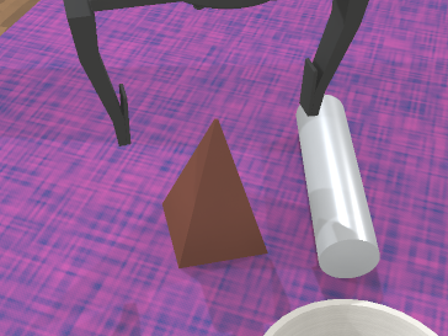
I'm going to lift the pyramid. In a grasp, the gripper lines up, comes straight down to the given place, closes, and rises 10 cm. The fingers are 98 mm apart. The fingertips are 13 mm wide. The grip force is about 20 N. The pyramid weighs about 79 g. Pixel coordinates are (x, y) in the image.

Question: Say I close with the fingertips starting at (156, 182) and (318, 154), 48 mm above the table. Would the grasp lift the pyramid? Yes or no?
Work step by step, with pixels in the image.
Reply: Way in: clear.
The fingers overlap it by 37 mm from their tips.
Width at the pads: 24 mm
Once gripped, the pads press on it about 15° from head-on.
Weight: about 79 g
Center of mass: (213, 202), 1 mm horizontally from the middle of where it's gripped
The pads can hold that.
Answer: Yes
